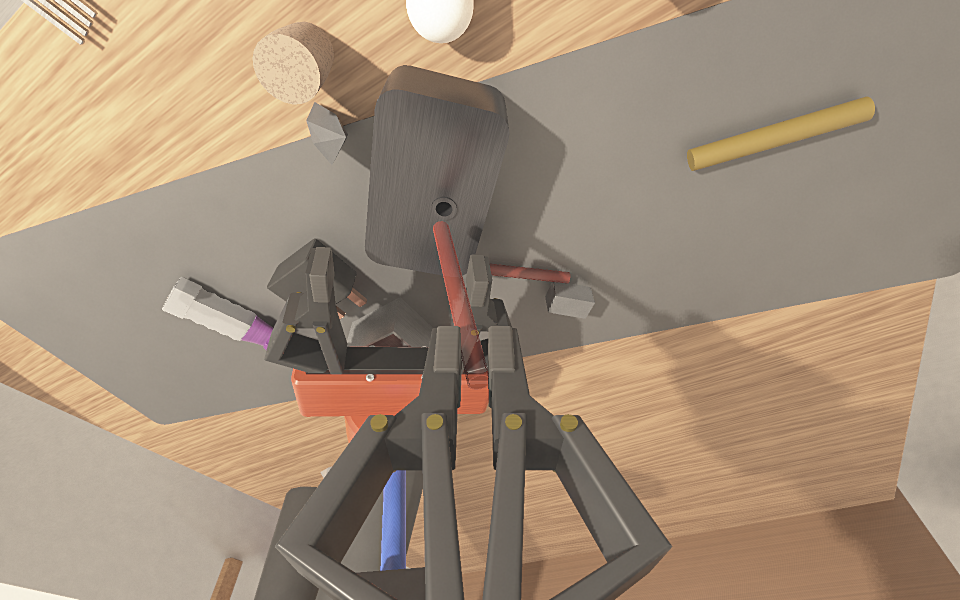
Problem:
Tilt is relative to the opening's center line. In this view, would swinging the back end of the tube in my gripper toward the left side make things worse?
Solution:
No
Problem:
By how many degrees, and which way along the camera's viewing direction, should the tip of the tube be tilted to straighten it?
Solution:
2° toward the camera
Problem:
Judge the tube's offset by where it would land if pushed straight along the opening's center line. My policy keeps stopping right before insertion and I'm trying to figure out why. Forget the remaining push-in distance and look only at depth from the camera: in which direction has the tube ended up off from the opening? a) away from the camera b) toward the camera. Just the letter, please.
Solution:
a
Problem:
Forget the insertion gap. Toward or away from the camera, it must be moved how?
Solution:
Toward the camera
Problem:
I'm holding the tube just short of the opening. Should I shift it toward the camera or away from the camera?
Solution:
I should shift it toward the camera.
